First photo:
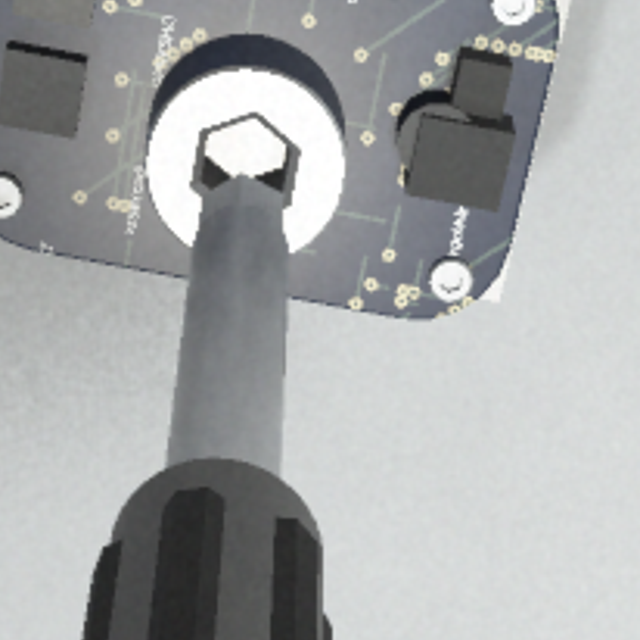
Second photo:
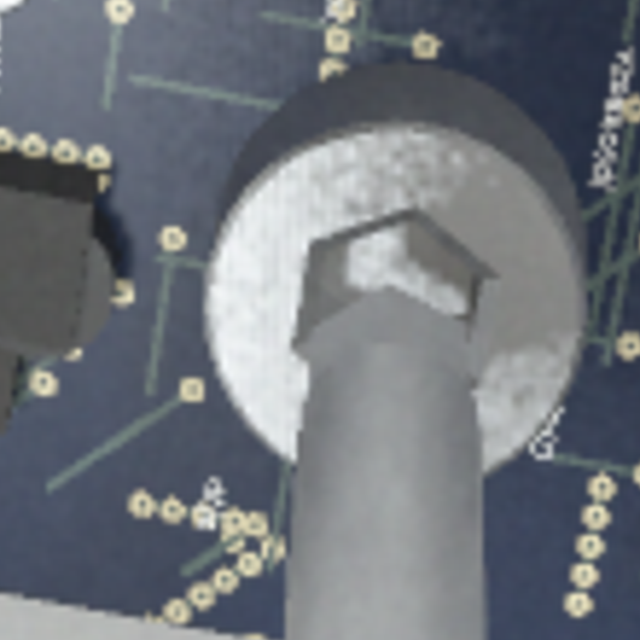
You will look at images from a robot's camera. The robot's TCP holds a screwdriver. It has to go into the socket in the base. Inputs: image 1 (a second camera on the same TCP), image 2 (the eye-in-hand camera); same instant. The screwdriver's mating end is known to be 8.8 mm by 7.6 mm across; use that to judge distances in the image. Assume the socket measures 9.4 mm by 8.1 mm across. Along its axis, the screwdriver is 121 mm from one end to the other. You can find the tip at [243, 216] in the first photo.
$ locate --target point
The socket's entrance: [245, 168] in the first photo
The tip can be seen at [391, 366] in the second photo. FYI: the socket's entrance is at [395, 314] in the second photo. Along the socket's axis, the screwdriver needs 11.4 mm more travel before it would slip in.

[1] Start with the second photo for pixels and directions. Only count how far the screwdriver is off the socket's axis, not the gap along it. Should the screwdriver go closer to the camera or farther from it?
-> Farther
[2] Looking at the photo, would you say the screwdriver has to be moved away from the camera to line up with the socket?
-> Yes
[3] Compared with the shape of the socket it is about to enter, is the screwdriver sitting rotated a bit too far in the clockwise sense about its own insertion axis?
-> No
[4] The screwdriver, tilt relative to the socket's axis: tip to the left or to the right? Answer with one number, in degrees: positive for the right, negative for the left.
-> -0.8
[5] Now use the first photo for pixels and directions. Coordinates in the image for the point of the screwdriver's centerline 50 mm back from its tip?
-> [227, 419]
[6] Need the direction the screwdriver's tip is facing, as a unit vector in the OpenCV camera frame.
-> [0.00, -0.51, 0.86]
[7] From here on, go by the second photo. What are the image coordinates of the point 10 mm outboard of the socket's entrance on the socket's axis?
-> [391, 375]
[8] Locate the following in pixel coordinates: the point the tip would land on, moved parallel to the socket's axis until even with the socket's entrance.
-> [396, 296]
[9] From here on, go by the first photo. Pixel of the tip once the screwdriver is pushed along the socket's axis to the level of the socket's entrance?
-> [244, 178]
